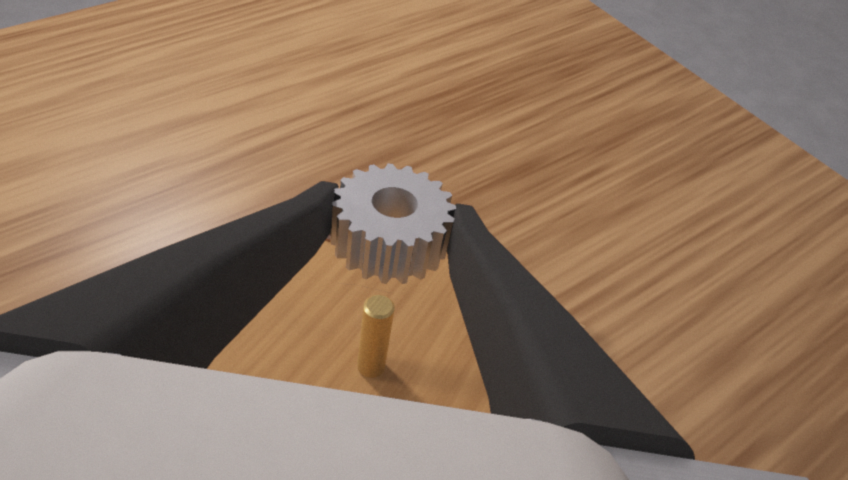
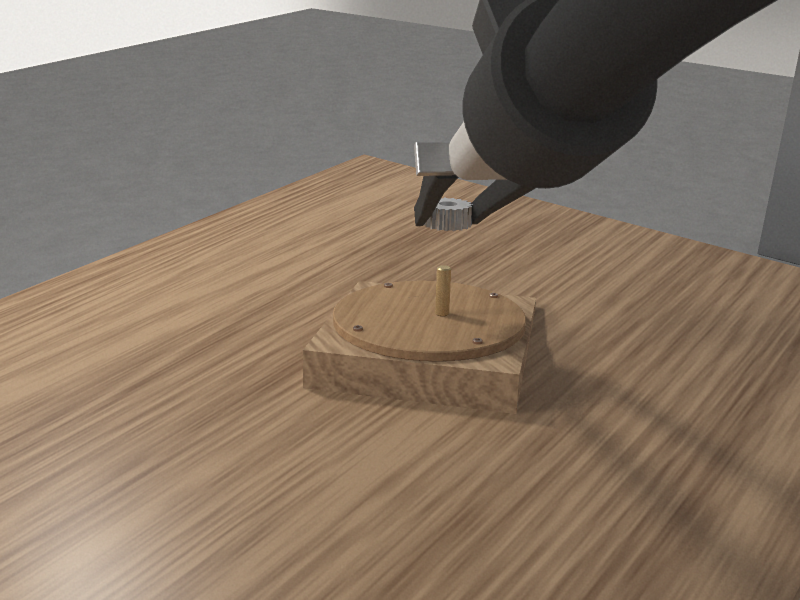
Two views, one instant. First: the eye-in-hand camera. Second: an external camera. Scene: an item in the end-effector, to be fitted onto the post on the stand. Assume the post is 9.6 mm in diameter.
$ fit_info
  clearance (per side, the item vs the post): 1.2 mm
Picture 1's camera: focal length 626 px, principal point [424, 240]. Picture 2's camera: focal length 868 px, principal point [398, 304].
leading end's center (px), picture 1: [389, 240]
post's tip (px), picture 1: [379, 305]
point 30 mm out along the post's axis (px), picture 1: [389, 234]
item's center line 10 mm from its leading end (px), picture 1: [393, 213]
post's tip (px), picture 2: [444, 267]
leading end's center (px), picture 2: [447, 224]
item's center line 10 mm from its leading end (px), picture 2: [447, 209]
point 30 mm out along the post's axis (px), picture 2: [445, 223]
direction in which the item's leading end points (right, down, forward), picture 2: [-0.02, 0.93, 0.36]
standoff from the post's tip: 29.8 mm
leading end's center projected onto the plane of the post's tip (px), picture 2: [445, 268]
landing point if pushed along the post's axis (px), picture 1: [379, 309]
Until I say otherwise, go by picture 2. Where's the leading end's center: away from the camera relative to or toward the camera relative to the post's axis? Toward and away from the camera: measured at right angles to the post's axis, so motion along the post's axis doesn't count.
toward
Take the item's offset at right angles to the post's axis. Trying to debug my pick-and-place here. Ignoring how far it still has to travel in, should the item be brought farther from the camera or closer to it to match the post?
Farther
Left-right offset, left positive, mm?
-0.9 mm
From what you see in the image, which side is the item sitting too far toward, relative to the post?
The right
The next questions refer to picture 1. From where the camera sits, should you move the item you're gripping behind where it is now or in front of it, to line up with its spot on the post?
Behind
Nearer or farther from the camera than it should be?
nearer
